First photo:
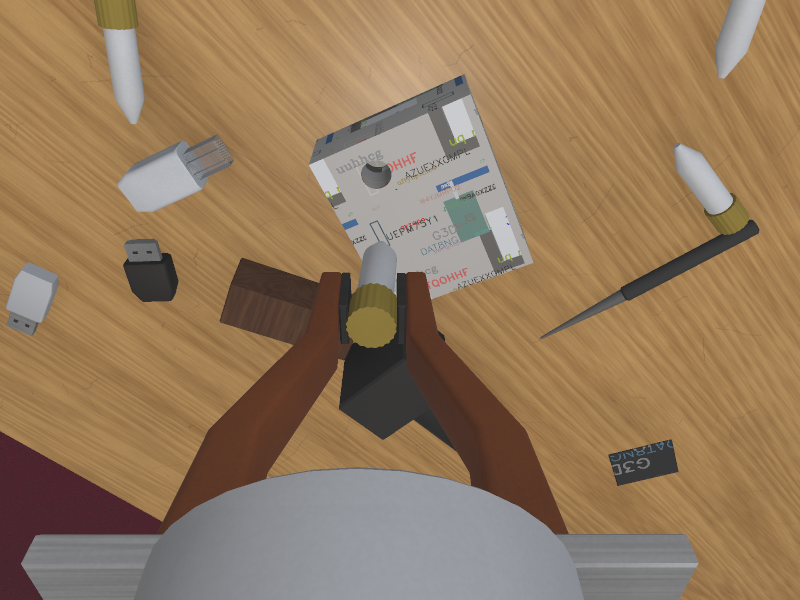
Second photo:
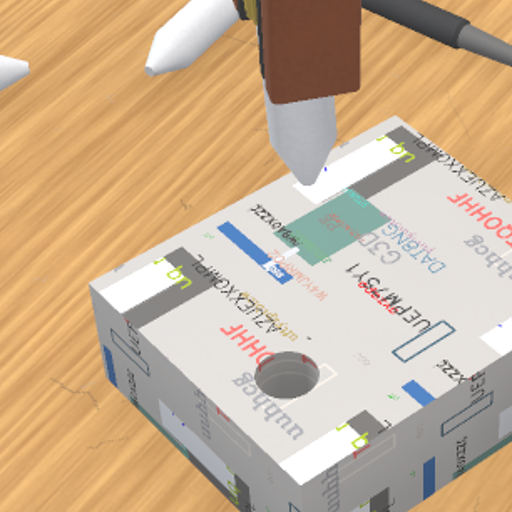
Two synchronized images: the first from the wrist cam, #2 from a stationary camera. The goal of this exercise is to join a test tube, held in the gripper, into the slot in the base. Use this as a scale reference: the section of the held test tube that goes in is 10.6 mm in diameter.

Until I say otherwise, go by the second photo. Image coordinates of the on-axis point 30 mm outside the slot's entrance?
(277, 248)
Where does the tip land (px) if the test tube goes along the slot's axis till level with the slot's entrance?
(317, 355)
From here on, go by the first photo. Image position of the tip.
(381, 244)
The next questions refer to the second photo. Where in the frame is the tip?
(307, 180)
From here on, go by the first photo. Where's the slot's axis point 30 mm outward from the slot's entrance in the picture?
(373, 211)
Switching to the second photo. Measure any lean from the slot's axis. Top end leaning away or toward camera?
toward
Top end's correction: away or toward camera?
away
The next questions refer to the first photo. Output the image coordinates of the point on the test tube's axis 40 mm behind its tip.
(372, 313)
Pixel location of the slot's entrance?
(376, 174)
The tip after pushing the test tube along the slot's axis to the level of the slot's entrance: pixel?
(384, 190)
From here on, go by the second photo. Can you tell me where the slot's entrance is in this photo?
(286, 375)
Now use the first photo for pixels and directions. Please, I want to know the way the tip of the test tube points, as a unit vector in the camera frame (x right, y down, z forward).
[0.04, -0.55, 0.84]
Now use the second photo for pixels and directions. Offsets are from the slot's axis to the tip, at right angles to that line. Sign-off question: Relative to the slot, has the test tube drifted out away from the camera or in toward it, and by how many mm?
Out away from the camera, 4 mm
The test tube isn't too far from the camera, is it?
Yes, it is.
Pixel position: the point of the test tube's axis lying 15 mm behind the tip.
(300, 108)
